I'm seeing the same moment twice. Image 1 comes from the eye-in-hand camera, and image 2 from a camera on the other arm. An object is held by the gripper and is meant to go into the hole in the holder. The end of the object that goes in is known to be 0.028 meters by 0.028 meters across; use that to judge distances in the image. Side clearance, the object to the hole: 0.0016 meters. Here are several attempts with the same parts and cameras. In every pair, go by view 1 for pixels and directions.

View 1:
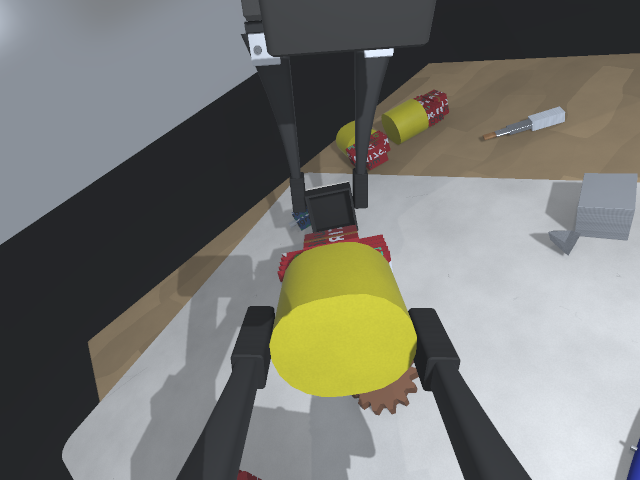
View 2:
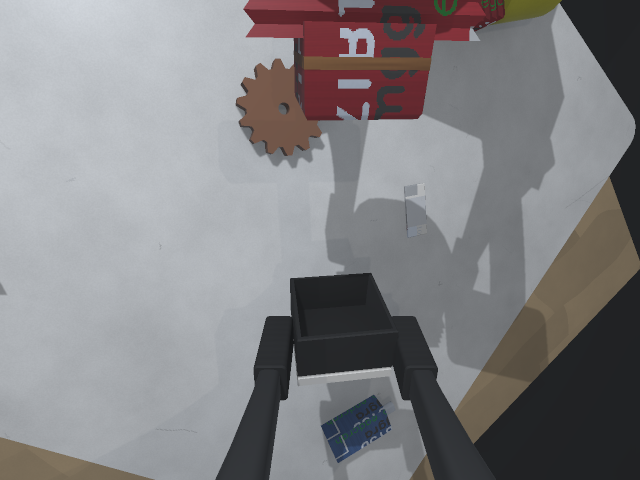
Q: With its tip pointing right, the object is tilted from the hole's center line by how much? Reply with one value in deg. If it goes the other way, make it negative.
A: 0

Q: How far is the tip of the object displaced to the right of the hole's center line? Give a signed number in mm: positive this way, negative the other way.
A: 0

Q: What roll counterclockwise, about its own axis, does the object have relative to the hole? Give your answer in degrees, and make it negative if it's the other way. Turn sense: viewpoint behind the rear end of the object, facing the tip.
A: 0

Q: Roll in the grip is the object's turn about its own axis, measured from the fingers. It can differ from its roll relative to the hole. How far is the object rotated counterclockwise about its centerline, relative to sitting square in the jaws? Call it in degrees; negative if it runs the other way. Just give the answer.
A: +13

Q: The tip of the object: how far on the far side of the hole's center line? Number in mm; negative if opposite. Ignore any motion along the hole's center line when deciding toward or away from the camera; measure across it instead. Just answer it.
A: -2

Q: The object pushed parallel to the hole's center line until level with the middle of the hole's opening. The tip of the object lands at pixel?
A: (332, 212)

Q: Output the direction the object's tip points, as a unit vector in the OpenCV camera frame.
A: [0.00, -0.39, 0.92]

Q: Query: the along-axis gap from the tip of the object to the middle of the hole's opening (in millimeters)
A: 68

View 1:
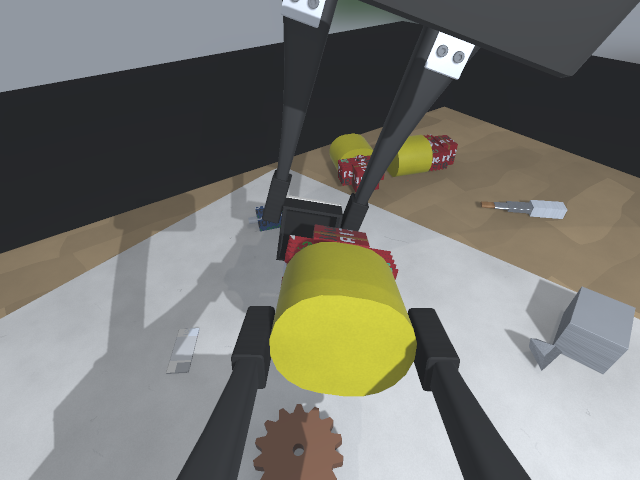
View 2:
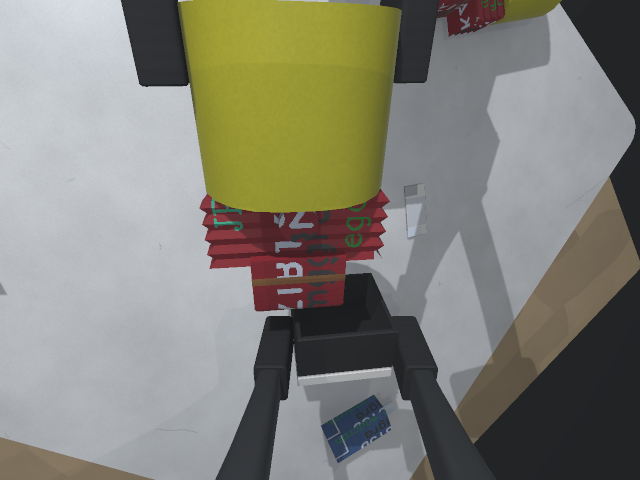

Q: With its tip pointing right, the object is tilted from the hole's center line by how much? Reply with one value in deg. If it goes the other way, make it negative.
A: 0

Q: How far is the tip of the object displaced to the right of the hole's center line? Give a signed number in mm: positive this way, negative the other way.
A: +15

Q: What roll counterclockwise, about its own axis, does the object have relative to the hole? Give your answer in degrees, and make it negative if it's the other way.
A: 0

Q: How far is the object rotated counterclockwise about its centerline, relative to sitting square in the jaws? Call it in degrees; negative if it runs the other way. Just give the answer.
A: -9

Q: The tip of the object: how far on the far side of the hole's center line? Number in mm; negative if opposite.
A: +3

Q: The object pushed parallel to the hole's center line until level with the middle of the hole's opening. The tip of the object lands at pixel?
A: (334, 243)

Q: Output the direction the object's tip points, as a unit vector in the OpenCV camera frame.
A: [0.01, -0.40, 0.92]

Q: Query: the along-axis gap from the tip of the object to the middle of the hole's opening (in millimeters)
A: 9

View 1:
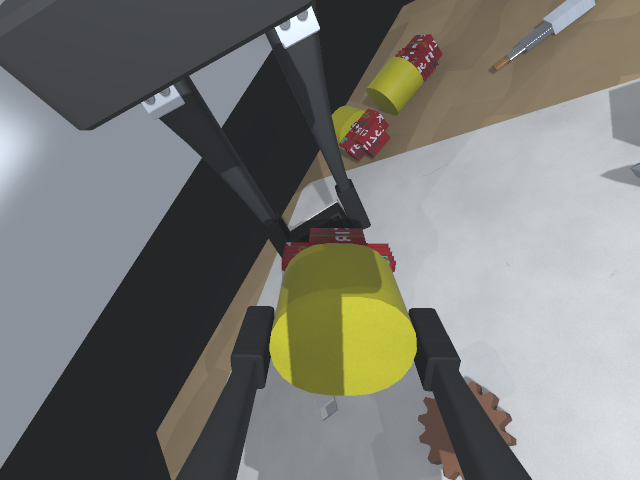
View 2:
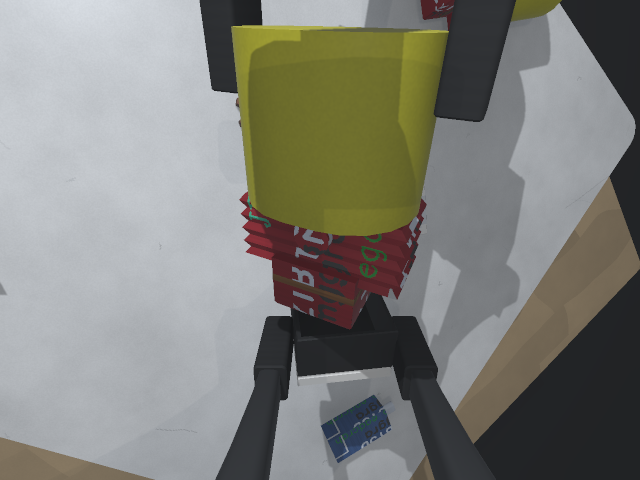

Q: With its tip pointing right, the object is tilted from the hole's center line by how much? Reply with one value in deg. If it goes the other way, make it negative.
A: +1

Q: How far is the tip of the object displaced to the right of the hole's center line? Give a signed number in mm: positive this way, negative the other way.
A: +3

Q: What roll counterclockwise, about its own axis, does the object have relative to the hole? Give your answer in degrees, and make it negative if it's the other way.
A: -34

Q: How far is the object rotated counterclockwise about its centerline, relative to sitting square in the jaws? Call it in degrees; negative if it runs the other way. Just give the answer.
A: 0

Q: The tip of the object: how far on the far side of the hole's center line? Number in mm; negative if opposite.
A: -3

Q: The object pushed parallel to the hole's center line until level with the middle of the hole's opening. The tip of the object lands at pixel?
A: (335, 246)

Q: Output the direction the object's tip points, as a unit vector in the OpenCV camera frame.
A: [0.01, -0.40, 0.92]

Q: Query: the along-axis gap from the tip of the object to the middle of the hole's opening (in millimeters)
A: 6

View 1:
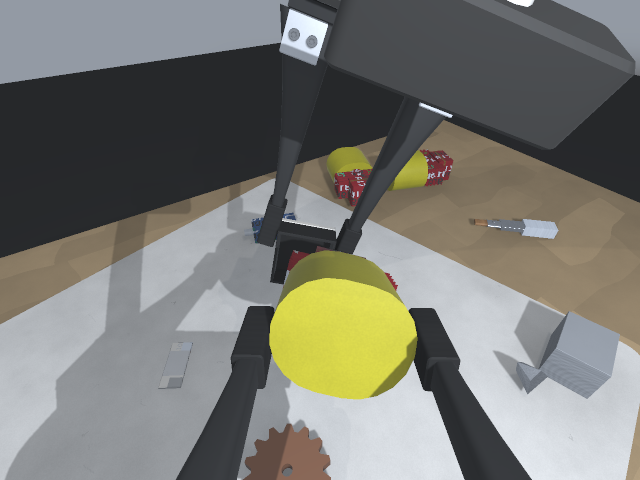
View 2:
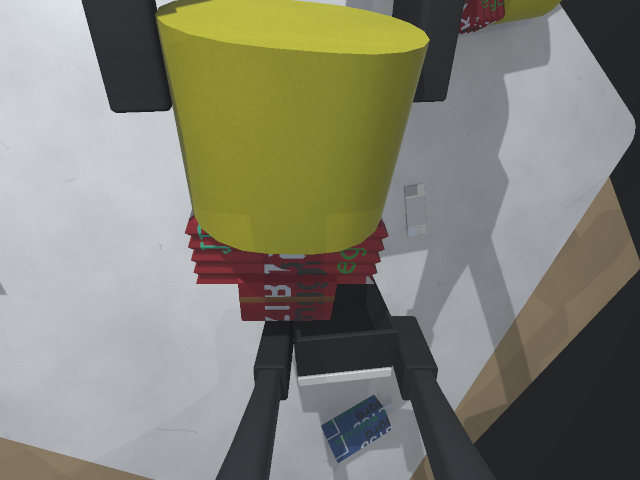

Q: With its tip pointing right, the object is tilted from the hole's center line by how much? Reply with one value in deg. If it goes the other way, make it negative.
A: 0

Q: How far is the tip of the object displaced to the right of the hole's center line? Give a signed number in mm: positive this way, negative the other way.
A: +19

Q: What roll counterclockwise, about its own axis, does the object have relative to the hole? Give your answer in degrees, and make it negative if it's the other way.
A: -3

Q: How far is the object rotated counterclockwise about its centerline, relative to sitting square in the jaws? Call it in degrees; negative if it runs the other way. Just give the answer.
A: -13

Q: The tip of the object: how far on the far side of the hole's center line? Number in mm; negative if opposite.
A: +3

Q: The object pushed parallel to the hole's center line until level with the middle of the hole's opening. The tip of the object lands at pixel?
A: (334, 267)

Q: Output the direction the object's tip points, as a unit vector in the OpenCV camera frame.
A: [0.01, -0.18, 0.98]

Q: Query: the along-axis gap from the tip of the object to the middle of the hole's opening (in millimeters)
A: 9
